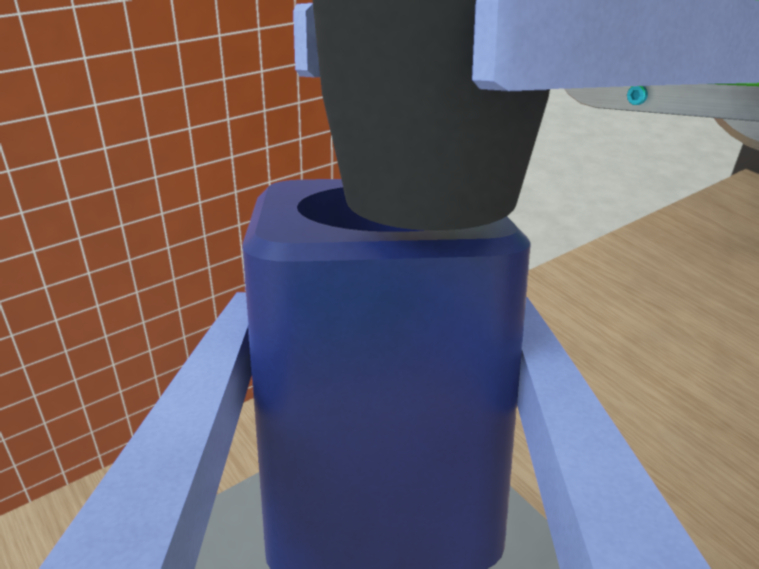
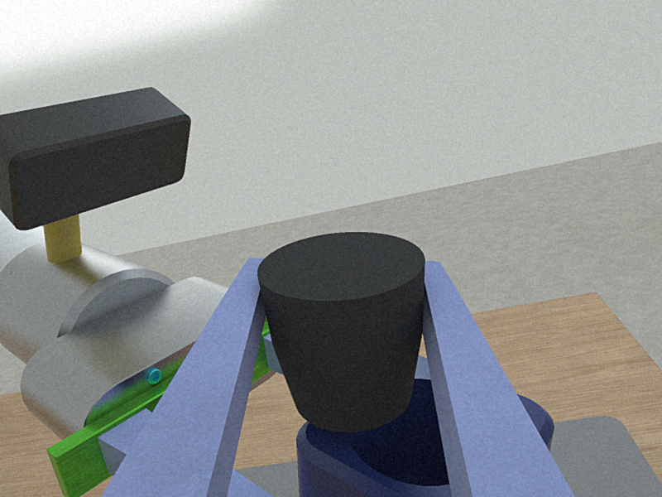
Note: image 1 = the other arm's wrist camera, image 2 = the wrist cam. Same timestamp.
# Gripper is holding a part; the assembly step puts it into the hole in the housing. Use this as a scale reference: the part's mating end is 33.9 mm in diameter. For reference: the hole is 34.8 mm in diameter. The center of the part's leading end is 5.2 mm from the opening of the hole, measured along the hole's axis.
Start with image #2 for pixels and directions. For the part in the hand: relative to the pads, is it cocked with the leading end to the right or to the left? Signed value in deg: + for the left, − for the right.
-6

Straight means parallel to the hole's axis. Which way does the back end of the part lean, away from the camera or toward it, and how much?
Away from the camera, 4 degrees.

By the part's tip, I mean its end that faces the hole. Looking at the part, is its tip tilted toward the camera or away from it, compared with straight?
toward

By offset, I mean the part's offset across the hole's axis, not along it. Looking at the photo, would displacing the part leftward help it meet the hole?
No

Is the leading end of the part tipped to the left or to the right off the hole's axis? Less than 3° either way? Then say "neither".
right

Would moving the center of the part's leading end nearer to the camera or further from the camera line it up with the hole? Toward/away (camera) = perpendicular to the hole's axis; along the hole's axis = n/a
nearer

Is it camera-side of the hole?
No.

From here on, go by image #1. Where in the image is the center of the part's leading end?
(430, 197)

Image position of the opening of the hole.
(390, 204)

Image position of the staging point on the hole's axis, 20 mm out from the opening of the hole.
(391, 93)

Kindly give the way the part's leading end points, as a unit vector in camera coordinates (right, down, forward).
[0.00, 0.89, 0.46]

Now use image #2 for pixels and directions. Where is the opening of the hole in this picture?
(421, 426)

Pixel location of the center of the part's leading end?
(352, 393)

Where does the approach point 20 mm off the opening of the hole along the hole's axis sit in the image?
(425, 355)

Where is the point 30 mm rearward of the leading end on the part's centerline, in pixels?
(342, 278)

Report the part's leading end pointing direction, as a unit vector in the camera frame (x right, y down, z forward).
[0.09, 0.92, 0.38]

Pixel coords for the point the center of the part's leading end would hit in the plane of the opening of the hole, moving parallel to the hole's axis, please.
(352, 410)

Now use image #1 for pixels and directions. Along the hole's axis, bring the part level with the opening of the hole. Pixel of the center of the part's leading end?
(429, 228)
